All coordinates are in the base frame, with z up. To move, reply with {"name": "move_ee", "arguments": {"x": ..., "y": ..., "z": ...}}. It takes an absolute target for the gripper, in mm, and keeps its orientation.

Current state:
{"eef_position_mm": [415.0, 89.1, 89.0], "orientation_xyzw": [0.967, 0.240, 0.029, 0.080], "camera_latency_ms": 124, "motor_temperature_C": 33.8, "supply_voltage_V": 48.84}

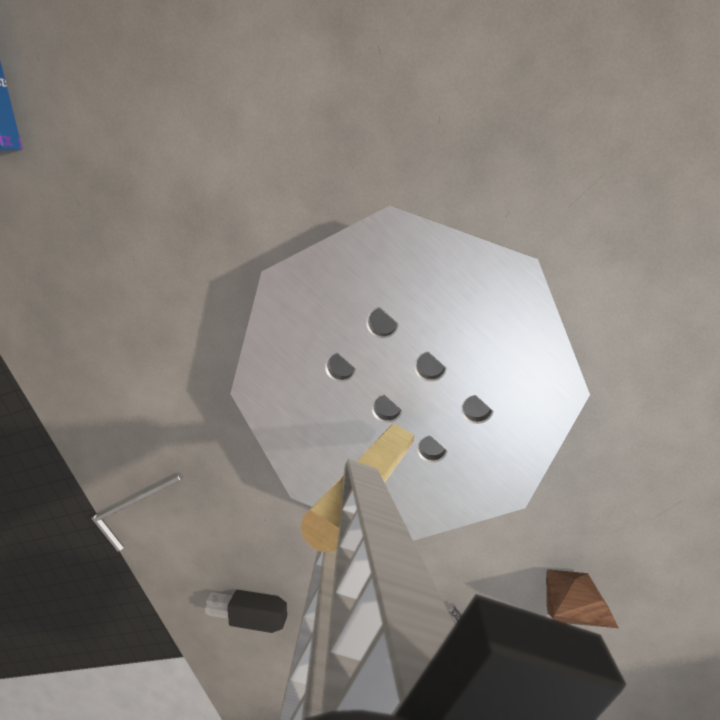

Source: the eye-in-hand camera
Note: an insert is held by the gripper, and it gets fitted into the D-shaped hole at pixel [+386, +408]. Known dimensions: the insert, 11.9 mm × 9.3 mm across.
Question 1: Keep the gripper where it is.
{"name": "move_ee", "arguments": {"x": 415.0, "y": 89.1, "z": 89.0}}
